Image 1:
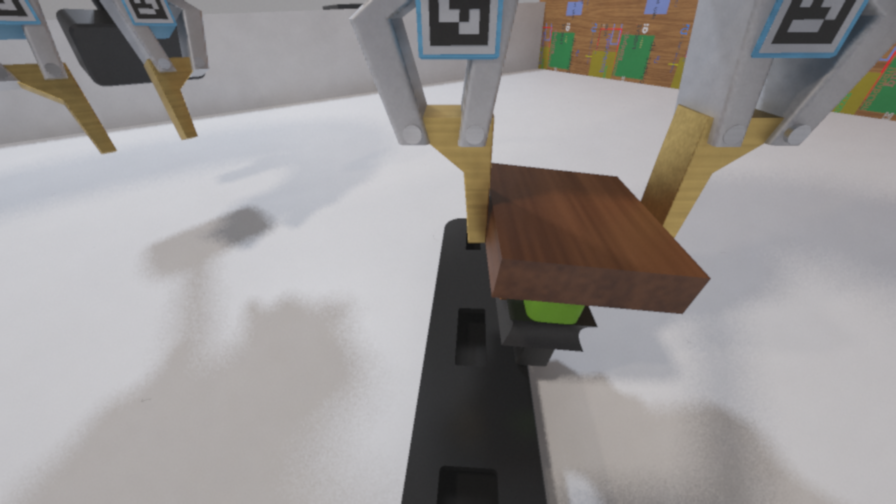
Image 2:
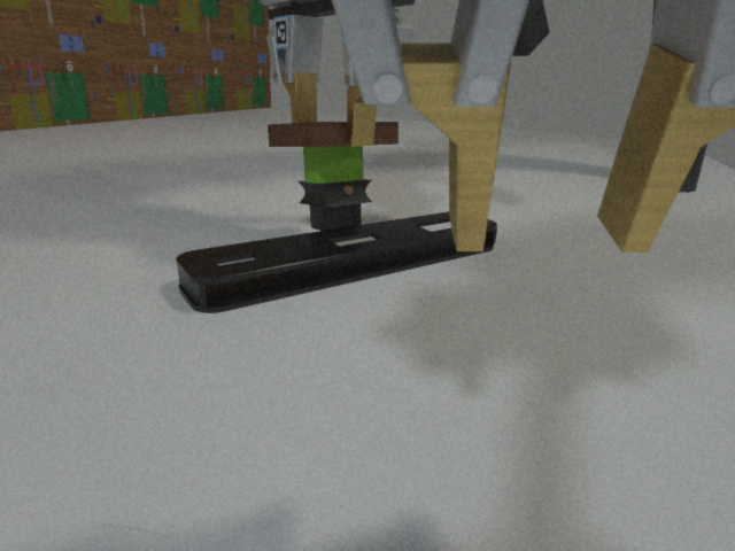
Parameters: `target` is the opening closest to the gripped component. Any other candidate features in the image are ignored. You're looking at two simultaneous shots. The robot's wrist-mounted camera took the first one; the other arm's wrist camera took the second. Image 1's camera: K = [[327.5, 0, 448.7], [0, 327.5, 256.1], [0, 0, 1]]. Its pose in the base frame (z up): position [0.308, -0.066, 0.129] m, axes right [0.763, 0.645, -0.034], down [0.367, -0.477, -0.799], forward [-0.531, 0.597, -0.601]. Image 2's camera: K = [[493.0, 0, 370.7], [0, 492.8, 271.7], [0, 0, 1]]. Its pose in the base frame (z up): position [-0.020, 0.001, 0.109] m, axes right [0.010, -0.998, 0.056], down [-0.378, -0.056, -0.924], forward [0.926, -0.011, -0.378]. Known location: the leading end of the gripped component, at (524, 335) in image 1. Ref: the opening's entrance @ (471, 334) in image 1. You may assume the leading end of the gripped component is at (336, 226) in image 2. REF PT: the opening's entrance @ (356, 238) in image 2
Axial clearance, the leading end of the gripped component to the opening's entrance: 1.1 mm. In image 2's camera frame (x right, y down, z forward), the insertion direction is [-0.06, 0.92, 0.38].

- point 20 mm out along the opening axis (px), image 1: (471, 300)
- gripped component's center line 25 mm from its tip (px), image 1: (540, 292)
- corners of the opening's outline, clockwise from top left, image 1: (458, 307), (485, 308), (486, 366), (454, 365)
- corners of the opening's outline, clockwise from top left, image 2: (327, 239), (371, 232), (383, 238), (339, 245)
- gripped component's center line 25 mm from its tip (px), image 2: (334, 185)
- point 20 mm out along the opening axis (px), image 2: (357, 205)
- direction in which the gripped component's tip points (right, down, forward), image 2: [0.02, 0.96, 0.27]
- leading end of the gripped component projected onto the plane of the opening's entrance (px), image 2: (336, 228)
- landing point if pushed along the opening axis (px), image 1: (524, 337)
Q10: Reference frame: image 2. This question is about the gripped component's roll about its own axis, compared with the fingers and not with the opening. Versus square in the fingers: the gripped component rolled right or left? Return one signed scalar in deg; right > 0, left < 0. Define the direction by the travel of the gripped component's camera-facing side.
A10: -0.1
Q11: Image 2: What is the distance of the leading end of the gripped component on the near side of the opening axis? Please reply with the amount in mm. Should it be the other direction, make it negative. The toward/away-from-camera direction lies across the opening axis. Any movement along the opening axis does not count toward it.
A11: -18.7
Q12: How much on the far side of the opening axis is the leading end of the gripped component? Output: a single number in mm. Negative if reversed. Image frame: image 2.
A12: 18.7
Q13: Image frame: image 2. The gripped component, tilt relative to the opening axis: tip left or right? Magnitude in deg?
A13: 4.0 degrees right
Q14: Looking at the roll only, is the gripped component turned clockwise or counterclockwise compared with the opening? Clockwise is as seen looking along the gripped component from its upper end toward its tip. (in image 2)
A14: counterclockwise
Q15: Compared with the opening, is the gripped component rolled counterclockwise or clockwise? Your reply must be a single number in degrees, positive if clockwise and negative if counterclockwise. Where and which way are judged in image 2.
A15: -2.9
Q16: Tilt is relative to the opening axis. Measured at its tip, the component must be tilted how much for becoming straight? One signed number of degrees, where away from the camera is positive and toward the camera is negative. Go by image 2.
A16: +6.9°
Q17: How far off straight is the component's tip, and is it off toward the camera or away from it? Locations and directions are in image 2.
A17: 6.9°, toward the camera
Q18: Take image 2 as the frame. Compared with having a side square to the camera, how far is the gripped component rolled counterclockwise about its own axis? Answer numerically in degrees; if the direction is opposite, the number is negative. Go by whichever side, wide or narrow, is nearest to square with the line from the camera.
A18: 34.3
